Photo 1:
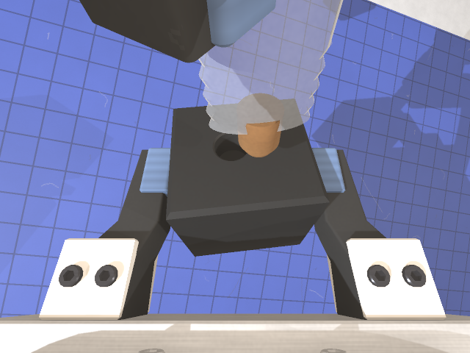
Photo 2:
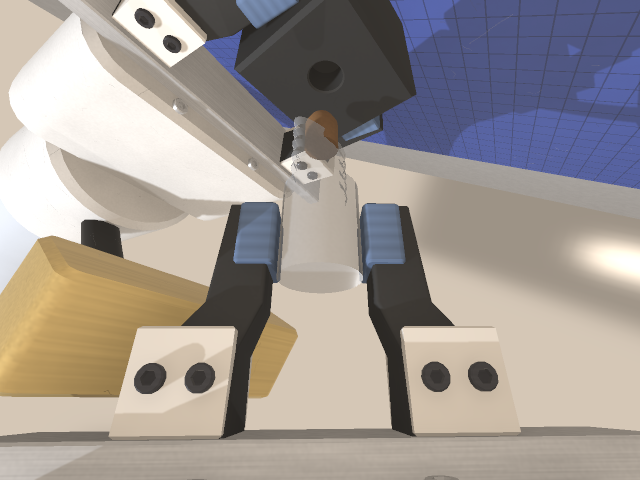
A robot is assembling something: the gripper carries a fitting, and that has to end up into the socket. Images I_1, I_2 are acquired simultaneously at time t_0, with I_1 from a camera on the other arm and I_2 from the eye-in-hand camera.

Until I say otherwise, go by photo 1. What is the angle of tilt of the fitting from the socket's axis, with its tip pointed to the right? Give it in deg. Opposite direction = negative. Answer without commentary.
1
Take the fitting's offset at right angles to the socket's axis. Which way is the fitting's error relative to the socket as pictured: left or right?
Right
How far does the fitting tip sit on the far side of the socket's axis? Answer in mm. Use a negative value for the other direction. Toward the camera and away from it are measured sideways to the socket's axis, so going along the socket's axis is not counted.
-5.8
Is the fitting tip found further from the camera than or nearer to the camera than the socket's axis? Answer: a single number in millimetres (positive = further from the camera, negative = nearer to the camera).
-5.8
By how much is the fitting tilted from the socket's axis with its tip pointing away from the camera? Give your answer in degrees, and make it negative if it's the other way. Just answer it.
0
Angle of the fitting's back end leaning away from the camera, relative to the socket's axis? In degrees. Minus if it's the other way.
0
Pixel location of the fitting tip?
(258, 145)
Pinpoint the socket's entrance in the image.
(231, 145)
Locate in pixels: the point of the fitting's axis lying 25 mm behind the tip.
(263, 45)
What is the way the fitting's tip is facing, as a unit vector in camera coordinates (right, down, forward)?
[0.02, 0.55, 0.84]
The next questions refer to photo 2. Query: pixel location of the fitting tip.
(321, 119)
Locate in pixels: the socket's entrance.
(325, 77)
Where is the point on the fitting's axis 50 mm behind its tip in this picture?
(319, 275)
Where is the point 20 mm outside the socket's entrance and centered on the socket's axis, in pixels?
(325, 128)
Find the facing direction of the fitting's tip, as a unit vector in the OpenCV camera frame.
[-0.01, -0.87, 0.50]
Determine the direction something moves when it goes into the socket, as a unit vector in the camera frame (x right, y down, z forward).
[-0.01, -0.87, 0.49]
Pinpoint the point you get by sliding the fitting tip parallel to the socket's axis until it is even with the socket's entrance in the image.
(321, 103)
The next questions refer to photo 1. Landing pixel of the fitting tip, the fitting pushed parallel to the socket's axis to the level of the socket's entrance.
(257, 162)
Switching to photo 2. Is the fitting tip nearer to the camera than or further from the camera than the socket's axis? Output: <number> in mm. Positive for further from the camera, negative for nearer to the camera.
9.0
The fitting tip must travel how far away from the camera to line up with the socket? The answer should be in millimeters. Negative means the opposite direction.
-9.0
